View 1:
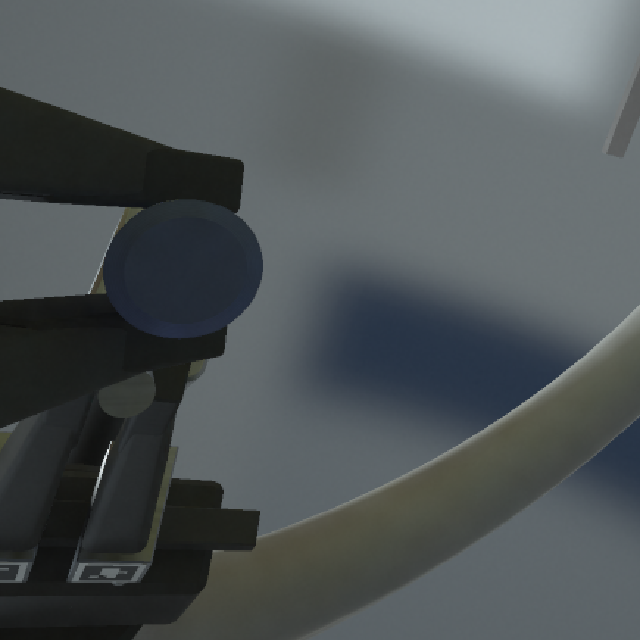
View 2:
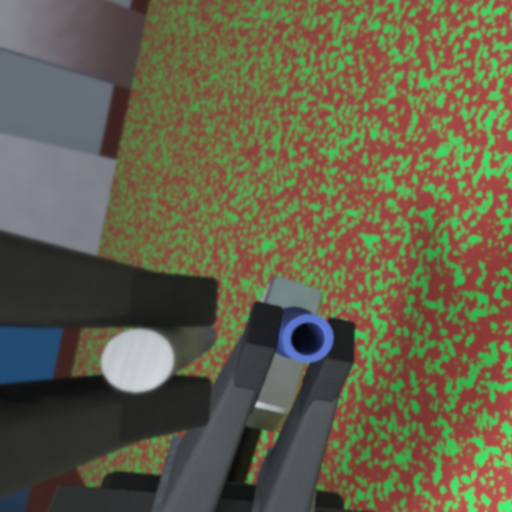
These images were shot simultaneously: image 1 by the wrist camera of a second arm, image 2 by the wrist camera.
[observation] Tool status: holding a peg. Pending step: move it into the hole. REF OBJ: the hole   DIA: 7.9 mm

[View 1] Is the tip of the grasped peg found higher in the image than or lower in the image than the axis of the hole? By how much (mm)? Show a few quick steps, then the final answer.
Tip at (127, 393), hole at (175, 247)
Gap along the axis ≈ 10.3 mm
Pushed straight in, it lands at (125, 409)
Its miss has a component of 157.7 px toward the bottom of the picture
Scale that way ≈ 6.81 px/mm
Offset = 157.7 / 6.81 = 23.2 mm
So: lower, 23.2 mm

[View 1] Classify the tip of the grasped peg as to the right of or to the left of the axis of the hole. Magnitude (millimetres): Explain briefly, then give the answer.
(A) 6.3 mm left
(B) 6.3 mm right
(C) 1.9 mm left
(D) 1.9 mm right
Tip at (127, 393), hole at (175, 247)
Gap along the axis ≈ 10.3 mm
Pushed straight in, it lands at (125, 409)
Its miss has a component of 50.6 px left
Scale that way ≈ 8.04 px/mm
Offset = 50.6 / 8.04 = 6.3 mm
So: A

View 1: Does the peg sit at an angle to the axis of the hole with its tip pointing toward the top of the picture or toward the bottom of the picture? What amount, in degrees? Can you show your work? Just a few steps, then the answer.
Tip at (127, 393)
10 mm back along its center line: (127, 383)
If it were straight, that would be at (128, 379)
The difference has a component of 4.7 px toward the bottom of the picture
At about 5.92 px/mm, that's 4.7 / 5.92 = 0.8 mm
Its tail end leans asin(0.8 / 10) = 5° that way, so its tip points toward the top of the picture
So: up, 5°

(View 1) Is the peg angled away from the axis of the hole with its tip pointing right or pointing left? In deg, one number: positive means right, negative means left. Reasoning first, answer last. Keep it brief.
Tip at (127, 393)
10 mm back along its center line: (127, 383)
If it were straight, that would be at (128, 379)
The difference has a component of 1.2 px left
At about 7.12 px/mm, that's 1.2 / 7.12 = 0.2 mm
Its tail end leans asin(0.2 / 10) = 1° that way, so its tip points right
So: 1
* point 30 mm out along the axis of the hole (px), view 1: (170, 237)
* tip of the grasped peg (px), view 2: (196, 337)
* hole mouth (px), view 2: (308, 338)
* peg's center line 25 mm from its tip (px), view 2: (179, 343)
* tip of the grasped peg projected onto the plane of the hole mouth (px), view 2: (197, 334)
